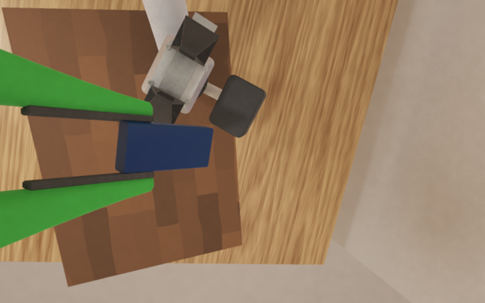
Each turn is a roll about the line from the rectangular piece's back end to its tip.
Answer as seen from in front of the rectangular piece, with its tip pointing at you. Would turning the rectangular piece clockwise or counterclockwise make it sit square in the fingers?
Clockwise
